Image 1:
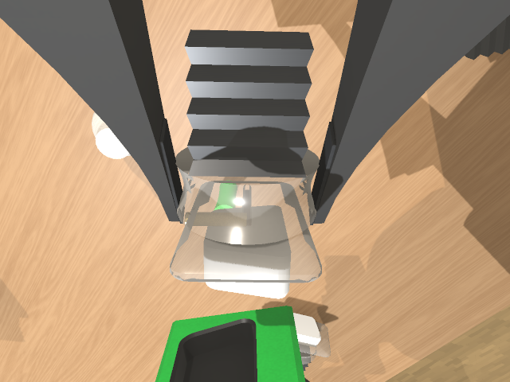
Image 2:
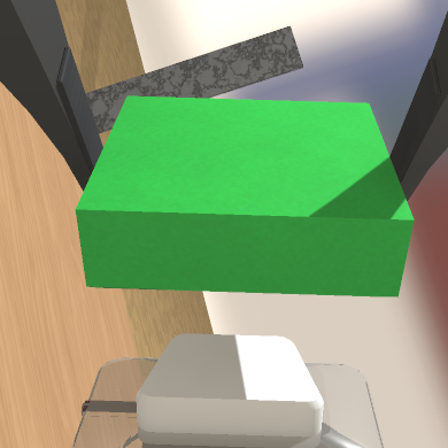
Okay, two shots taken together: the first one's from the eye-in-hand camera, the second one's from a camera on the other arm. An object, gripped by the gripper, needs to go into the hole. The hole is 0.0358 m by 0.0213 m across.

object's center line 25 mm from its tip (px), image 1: (247, 170)

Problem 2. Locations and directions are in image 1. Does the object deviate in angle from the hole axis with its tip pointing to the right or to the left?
left

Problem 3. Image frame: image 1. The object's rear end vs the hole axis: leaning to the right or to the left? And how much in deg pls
right, 9°
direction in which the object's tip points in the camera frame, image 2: [0.02, -0.93, -0.37]
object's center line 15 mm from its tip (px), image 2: (230, 425)
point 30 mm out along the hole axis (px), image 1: (194, 263)

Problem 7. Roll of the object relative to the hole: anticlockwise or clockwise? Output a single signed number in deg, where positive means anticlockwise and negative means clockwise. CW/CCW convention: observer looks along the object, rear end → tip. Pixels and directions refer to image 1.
0
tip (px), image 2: (231, 364)
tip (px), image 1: (246, 264)
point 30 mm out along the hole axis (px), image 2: (244, 329)
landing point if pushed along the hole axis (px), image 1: (260, 350)

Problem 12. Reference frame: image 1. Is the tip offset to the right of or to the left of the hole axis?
right

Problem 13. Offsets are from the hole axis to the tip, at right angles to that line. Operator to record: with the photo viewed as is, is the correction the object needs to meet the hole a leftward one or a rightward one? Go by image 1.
Leftward
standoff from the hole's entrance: 26 mm
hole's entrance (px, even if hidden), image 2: (248, 213)
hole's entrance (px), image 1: (214, 362)
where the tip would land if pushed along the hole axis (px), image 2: (233, 255)

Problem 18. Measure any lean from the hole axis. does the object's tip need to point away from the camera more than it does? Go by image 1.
no

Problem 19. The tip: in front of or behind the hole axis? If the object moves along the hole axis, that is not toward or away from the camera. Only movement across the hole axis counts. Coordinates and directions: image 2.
in front

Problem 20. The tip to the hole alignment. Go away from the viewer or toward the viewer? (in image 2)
away
